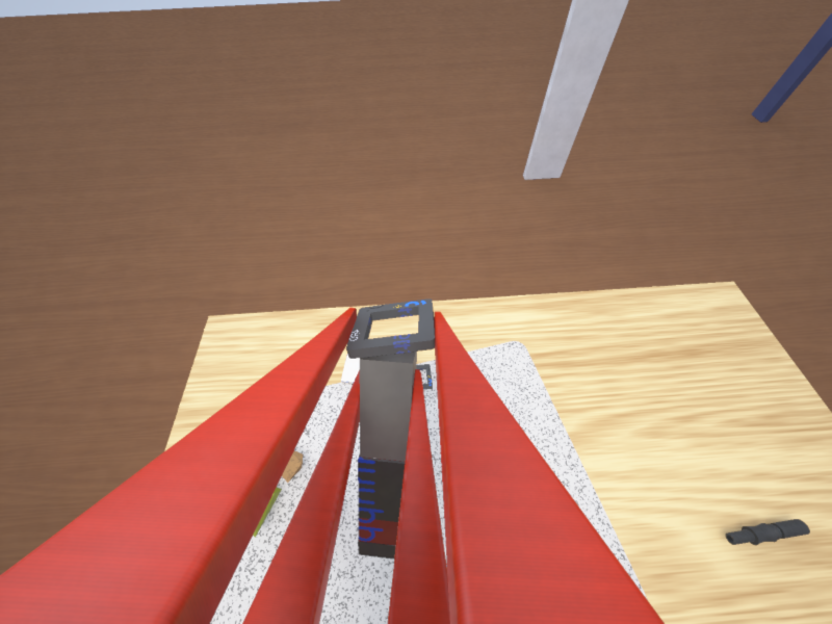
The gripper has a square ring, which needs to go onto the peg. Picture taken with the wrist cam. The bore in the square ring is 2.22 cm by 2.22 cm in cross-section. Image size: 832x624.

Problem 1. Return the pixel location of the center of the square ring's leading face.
(394, 330)
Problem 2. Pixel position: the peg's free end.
(390, 350)
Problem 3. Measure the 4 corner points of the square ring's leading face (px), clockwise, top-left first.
(361, 315), (433, 306), (436, 349), (348, 359)
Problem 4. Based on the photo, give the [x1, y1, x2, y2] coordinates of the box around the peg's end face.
[359, 339, 417, 363]
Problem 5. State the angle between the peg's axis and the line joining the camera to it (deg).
66
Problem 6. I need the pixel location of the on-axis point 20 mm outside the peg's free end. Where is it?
(391, 305)
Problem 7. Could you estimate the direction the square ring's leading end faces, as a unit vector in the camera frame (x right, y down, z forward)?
[0.15, 0.86, 0.48]
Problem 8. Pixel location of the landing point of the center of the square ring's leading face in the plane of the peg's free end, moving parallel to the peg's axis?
(394, 345)
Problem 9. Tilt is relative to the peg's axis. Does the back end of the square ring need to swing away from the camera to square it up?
Yes
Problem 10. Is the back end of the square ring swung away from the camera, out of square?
No
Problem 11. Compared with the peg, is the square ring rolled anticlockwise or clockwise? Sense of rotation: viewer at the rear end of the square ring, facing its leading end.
anticlockwise
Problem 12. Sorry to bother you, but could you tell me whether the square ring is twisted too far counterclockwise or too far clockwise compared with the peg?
Counterclockwise
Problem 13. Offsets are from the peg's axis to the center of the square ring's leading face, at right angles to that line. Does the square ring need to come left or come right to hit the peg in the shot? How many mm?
Left, 2 mm
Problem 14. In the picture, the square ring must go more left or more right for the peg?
More left
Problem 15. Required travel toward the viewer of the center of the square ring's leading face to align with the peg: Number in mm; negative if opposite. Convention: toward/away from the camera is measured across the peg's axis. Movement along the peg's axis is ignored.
6
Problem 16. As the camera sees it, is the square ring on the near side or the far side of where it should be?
the far side
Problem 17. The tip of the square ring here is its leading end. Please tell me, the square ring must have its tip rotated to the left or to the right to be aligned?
To the left.
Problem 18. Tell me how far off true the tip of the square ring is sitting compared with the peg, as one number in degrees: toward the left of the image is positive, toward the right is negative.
-12°
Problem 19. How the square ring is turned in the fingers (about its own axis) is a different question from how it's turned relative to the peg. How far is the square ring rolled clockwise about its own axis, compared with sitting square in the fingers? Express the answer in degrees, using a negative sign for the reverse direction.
-1
